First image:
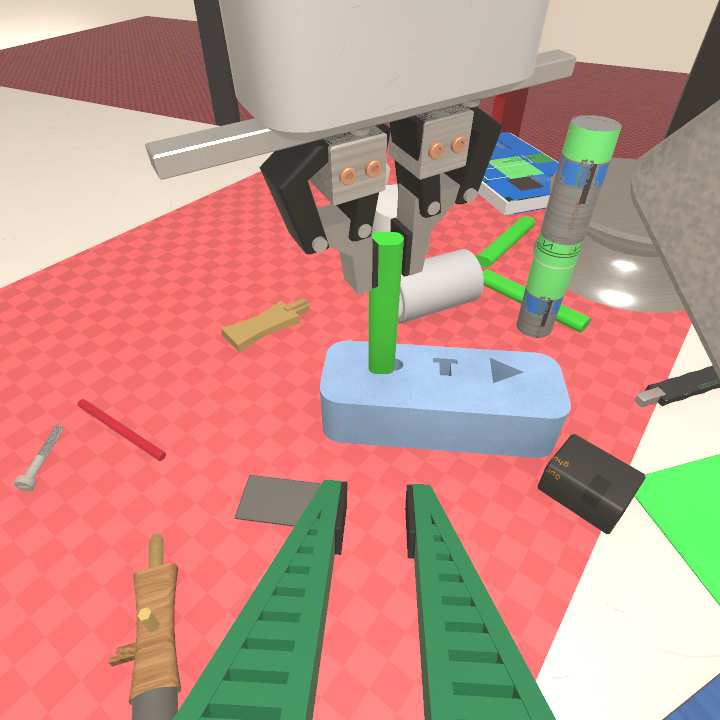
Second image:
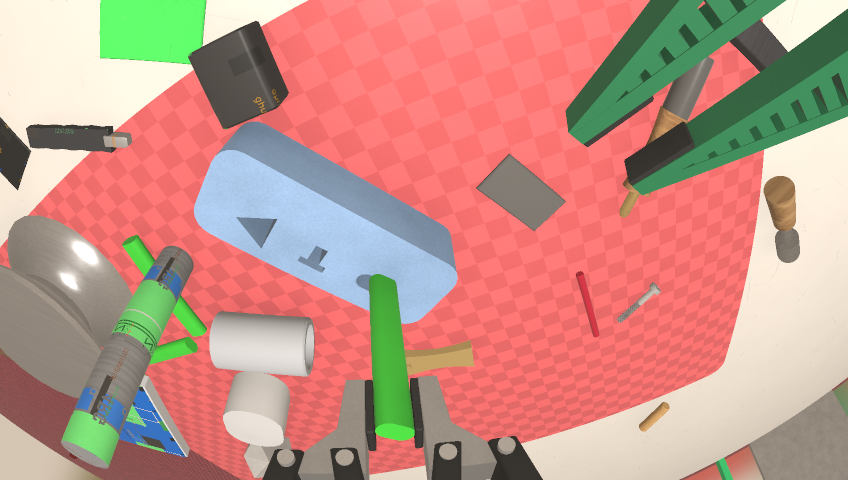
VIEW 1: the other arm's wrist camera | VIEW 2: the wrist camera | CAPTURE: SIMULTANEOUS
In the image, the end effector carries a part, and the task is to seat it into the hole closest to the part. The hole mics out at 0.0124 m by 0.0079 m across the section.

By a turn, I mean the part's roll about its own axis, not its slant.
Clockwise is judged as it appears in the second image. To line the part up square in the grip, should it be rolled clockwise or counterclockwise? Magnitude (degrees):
31 degrees counterclockwise
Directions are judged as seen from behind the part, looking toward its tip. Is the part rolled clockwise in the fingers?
yes
